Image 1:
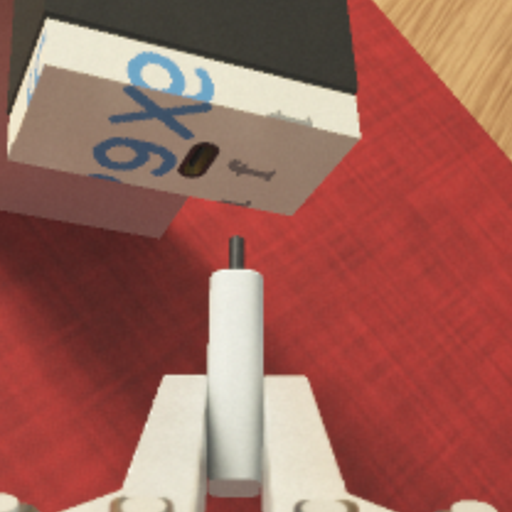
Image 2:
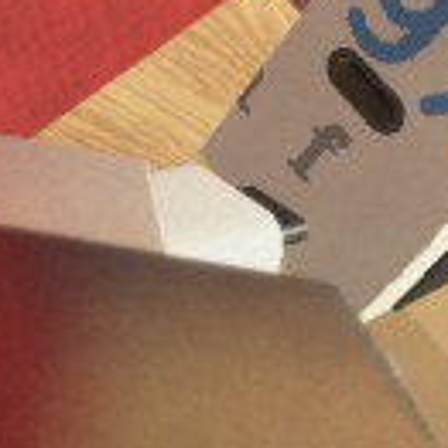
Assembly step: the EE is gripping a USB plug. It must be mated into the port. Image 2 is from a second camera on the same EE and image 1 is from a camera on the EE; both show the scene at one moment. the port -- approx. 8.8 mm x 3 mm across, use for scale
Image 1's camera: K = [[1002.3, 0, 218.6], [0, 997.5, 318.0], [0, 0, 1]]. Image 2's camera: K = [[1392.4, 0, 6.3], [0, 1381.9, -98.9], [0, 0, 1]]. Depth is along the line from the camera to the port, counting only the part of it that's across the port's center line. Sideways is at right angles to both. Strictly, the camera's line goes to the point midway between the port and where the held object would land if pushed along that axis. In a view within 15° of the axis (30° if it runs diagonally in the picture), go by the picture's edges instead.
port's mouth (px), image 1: (198,160)
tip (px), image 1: (237,246)
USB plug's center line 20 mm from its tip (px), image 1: (235,364)
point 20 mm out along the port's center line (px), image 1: (202,259)
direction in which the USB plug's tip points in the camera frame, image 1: [0.02, -0.93, 0.37]
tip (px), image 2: (276,212)
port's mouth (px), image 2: (364,90)
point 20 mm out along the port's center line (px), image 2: (247,130)
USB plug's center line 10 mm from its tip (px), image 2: (202,230)
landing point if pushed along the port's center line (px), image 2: (399,162)
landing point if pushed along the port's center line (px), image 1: (231,139)
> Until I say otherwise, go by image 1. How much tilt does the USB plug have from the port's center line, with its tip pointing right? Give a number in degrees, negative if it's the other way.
3.4
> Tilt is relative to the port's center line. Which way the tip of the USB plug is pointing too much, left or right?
It points too much to the right.
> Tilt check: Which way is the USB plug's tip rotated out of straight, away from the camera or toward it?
The tip is rotated 4.7° toward the camera.
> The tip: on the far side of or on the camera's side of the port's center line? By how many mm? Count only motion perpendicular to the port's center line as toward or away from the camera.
5.8 mm to the camera's side
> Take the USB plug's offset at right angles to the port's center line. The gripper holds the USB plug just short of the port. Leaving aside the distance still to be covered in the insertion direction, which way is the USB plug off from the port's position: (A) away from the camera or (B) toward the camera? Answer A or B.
B
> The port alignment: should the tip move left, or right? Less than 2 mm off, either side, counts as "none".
left
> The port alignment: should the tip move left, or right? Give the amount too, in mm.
5.8 mm left
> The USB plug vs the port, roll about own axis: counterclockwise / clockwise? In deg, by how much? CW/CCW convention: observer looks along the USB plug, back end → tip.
23.6° counterclockwise
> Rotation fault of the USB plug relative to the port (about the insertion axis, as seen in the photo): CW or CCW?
CCW
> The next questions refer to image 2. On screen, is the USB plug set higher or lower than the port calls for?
lower
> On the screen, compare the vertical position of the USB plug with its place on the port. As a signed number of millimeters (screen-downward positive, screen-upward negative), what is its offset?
+8.2 mm
